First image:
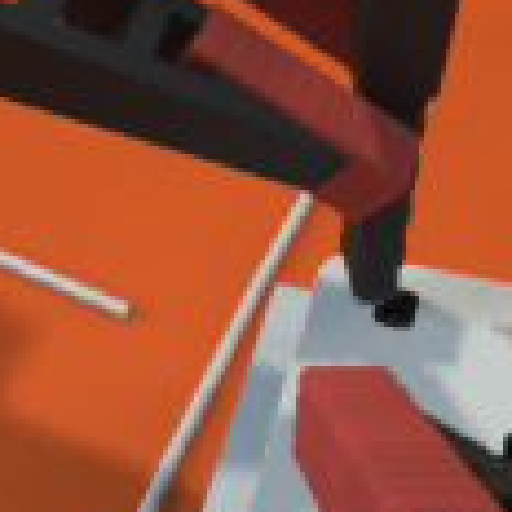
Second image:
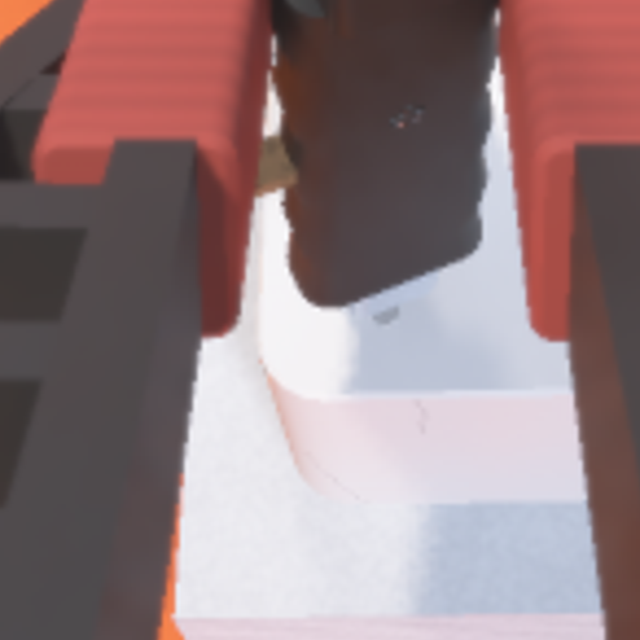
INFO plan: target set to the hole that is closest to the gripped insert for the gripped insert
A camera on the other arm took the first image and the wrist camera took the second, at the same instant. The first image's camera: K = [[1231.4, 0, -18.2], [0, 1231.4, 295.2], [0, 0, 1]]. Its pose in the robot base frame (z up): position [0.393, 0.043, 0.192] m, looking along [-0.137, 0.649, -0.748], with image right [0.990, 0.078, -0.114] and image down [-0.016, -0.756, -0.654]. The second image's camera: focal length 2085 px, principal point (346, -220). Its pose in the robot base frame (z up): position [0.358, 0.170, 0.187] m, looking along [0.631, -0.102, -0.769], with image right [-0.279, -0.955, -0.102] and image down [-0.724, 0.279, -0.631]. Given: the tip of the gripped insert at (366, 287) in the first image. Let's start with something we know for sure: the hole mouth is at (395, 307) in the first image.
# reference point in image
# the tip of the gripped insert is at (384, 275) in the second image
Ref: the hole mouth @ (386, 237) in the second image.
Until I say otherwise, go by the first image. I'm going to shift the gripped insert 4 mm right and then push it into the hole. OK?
Not yet. Swing the gripped insert's top 5° farther from the camera, pivoting on its tip. Twist it 23° clockwise, as seen from its top. Then make that move, and guide it straight in.
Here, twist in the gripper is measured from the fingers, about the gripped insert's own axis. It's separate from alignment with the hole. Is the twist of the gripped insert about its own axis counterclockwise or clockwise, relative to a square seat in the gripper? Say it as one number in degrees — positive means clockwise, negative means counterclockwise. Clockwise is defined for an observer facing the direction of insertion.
-23
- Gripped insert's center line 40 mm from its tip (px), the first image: (391, 83)
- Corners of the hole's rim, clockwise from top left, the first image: (379, 284), (421, 292), (412, 331), (369, 322)
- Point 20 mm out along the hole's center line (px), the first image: (416, 209)
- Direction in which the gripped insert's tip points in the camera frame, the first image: [0.17, 0.59, 0.79]
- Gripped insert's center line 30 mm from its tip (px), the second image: (386, 53)
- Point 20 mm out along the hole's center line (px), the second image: (358, 93)
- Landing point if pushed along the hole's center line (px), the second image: (388, 296)
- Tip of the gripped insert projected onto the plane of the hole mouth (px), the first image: (363, 302)
